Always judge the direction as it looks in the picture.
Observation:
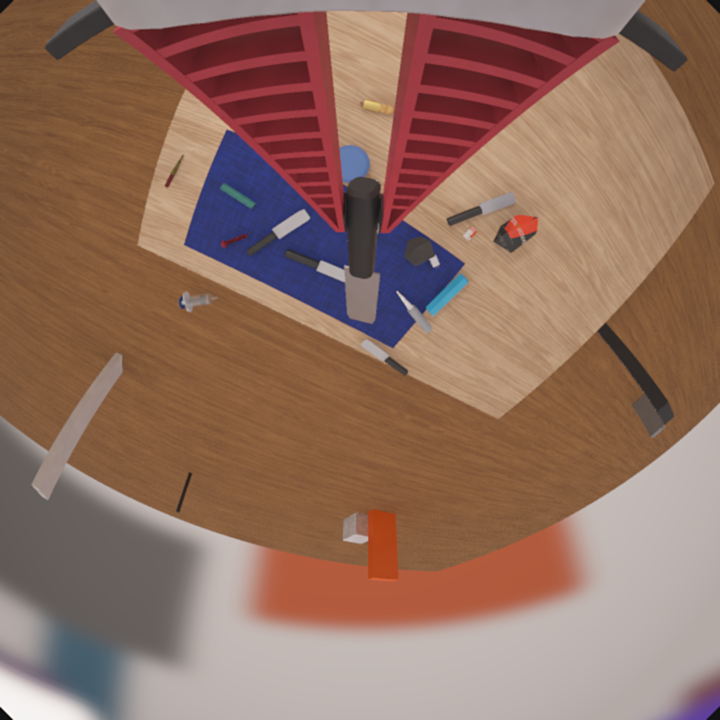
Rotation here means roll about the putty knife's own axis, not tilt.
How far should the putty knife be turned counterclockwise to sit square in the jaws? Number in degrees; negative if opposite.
14
